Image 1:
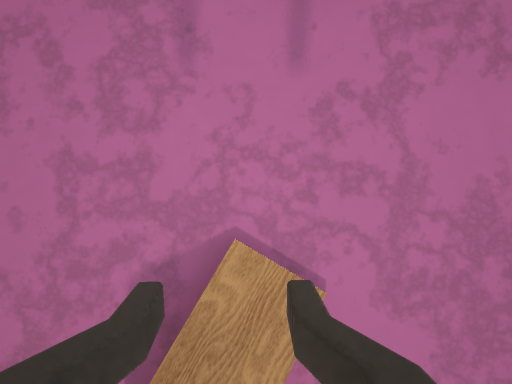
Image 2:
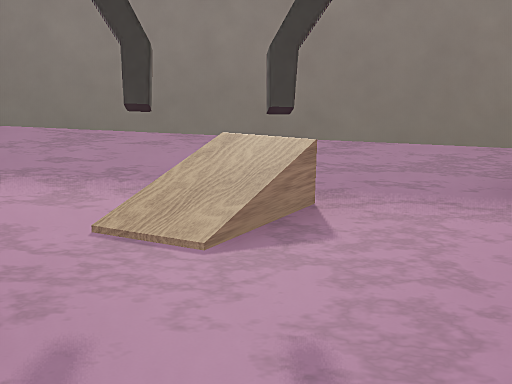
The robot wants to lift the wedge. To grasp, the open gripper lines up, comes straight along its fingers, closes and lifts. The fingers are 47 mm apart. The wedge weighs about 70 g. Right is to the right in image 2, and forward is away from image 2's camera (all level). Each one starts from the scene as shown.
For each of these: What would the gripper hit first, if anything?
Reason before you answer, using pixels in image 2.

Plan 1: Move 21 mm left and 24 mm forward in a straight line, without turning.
Path of the gripper's tip: (209, 109) to (165, 104)
Height above the table: 53 mm to 53 mm
Nothing is in the way.
Answer: Nothing

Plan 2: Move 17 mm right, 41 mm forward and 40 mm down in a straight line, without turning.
Path of the gripper's tip: (209, 109) to (249, 190)
Height above the table: 53 mm to 13 mm
After 52 mm, a finger hits the wedge at (190, 182).
Answer: The wedge
